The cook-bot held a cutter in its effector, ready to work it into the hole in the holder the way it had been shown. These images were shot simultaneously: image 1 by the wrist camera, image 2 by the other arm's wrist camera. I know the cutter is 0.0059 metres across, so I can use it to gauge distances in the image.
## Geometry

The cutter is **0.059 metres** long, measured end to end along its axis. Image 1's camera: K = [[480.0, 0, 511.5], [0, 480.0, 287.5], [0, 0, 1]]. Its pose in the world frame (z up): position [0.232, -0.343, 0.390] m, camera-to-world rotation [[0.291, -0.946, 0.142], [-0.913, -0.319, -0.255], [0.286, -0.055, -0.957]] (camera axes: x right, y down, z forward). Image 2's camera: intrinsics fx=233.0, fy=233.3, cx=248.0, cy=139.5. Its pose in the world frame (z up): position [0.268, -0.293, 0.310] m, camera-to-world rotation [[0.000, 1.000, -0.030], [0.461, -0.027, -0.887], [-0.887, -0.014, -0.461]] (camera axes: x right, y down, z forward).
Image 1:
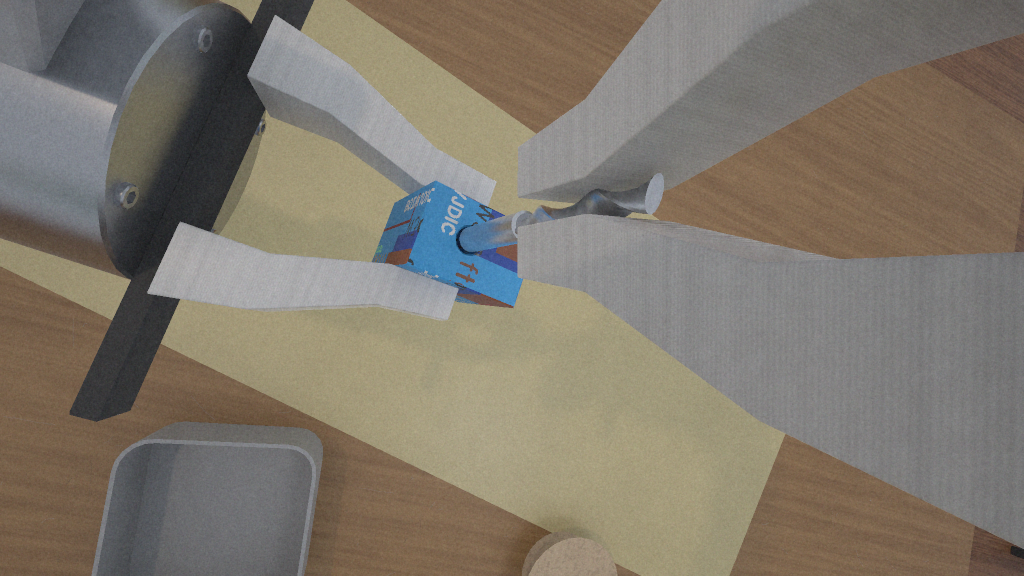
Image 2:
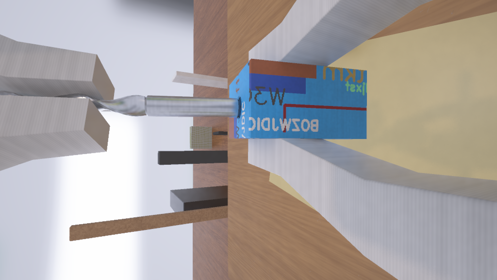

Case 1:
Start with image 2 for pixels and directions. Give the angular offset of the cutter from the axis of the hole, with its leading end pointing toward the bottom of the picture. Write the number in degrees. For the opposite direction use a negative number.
-1
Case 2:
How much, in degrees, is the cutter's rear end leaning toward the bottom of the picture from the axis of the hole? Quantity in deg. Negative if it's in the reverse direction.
1
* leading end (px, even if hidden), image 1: (470, 239)
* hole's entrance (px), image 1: (469, 240)
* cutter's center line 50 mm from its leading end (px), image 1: (607, 205)
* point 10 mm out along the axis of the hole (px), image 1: (488, 237)
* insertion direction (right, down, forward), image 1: [-0.47, -0.01, 0.88]
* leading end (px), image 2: (238, 107)
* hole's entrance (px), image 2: (238, 107)
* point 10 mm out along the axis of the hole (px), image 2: (206, 106)
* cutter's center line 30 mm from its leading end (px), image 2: (132, 105)
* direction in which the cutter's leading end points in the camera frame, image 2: [0.96, -0.02, 0.27]
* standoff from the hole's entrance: 0.2 mm
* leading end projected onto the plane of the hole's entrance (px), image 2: (238, 107)
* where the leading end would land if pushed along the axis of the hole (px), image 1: (469, 239)
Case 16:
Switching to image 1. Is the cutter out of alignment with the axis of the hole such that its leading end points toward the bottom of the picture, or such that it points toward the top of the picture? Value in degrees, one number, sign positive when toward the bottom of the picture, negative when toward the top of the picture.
1
